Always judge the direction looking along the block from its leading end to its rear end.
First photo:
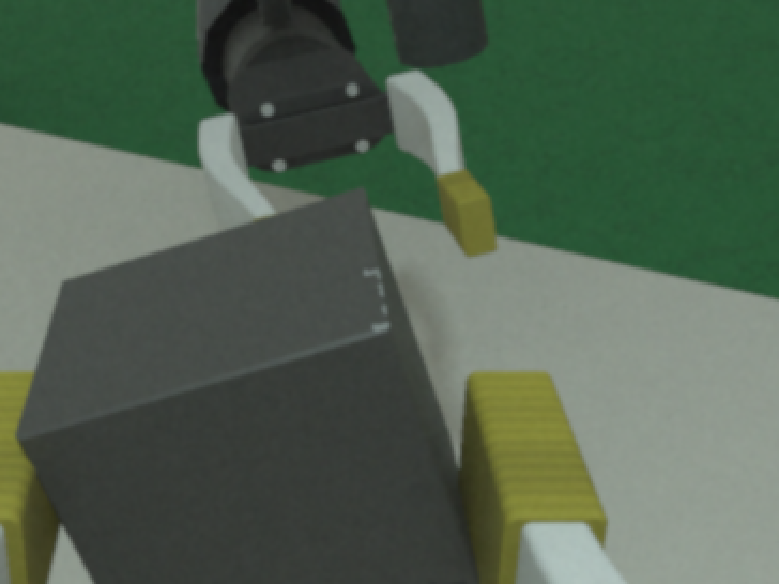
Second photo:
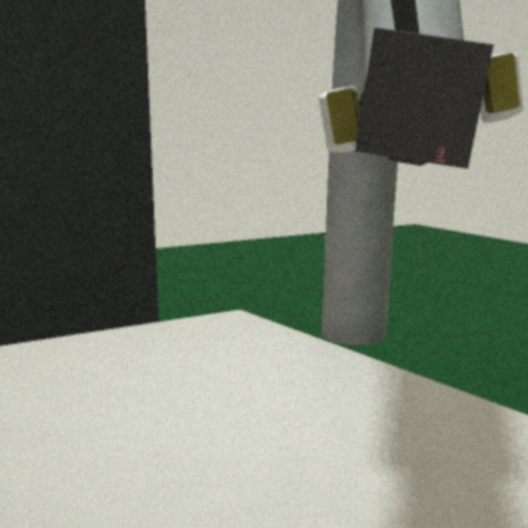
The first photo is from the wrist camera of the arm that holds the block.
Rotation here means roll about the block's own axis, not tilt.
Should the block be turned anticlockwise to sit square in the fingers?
yes

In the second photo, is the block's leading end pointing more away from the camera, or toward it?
toward

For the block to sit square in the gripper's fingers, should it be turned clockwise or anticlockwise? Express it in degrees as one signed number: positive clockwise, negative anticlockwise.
-19
